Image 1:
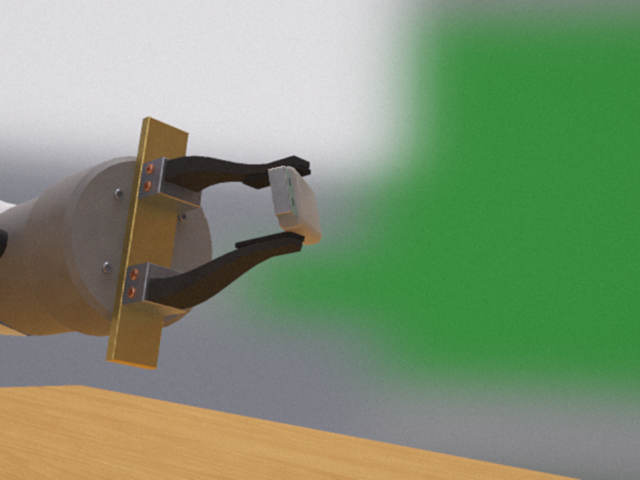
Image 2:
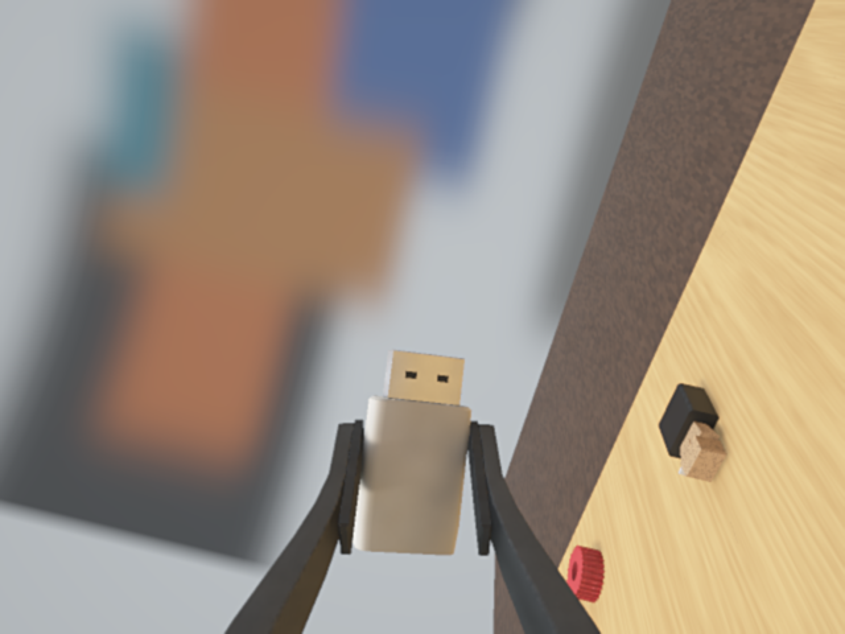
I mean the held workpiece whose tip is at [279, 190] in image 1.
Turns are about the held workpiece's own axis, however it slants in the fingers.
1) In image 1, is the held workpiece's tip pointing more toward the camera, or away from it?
Toward

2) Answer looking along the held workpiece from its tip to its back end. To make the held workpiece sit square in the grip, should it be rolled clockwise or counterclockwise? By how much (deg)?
13 degrees clockwise

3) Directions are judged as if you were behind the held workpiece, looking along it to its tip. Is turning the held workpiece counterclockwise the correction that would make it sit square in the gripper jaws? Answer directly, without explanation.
Yes

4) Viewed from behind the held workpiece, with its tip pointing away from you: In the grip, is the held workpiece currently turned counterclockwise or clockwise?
Clockwise

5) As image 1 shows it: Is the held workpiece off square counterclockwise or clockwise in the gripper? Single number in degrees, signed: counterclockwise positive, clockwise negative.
13
